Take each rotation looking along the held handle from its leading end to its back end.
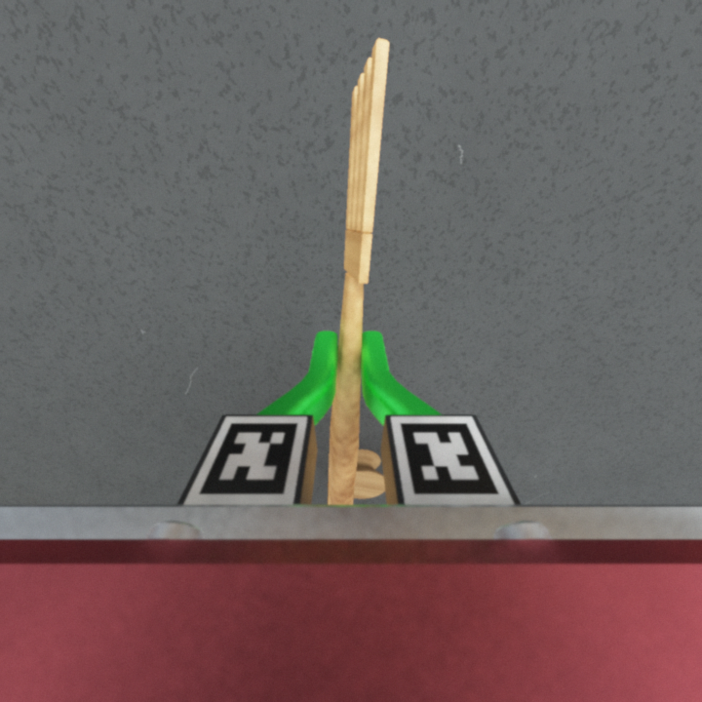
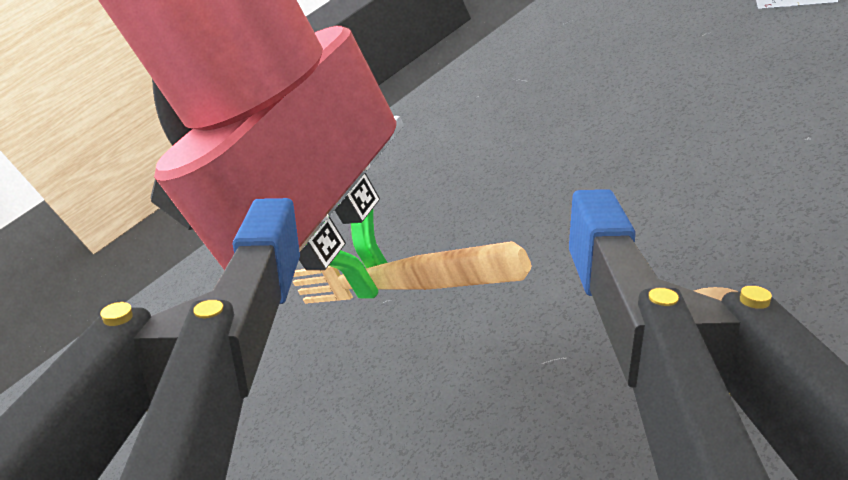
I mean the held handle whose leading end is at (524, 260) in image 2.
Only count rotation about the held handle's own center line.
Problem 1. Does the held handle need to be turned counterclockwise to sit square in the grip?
yes
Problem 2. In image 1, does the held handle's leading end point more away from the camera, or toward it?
away
